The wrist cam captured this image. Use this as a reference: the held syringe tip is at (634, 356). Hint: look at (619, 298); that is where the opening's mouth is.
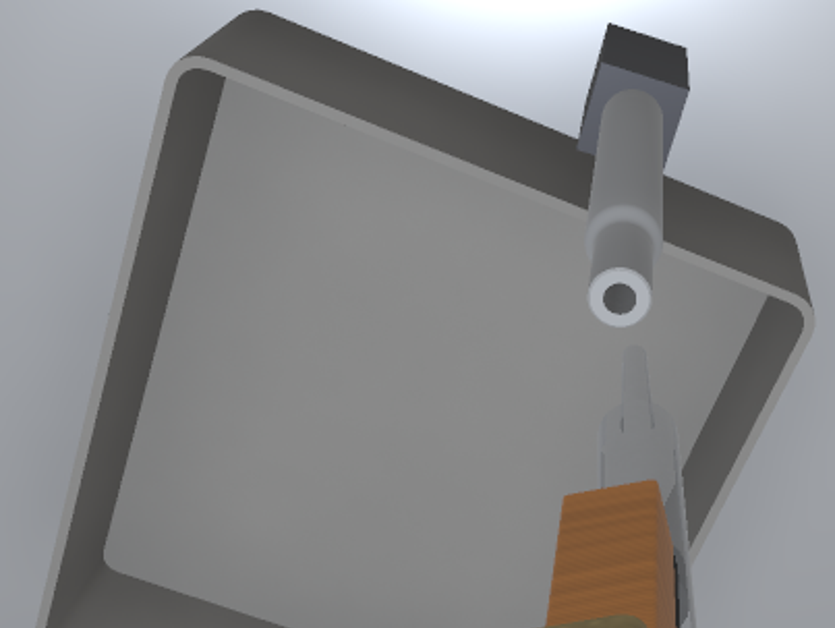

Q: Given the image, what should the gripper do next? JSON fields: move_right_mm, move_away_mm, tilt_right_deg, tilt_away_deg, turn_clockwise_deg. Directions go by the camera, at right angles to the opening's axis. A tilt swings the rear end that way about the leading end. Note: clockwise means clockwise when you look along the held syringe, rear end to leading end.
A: {"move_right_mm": -2.6, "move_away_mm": 2.6, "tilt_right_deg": -2, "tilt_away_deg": 0, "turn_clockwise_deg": 0}
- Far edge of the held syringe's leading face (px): (633, 367)
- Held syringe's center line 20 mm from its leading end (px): (637, 424)
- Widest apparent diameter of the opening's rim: 34 px
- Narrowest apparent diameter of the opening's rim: 31 px
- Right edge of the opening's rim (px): (636, 299)
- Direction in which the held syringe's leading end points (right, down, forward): [-0.02, -0.50, 0.86]
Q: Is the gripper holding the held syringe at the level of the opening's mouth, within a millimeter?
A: No
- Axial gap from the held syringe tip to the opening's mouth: 26.3 mm
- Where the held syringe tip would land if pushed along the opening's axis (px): (637, 283)
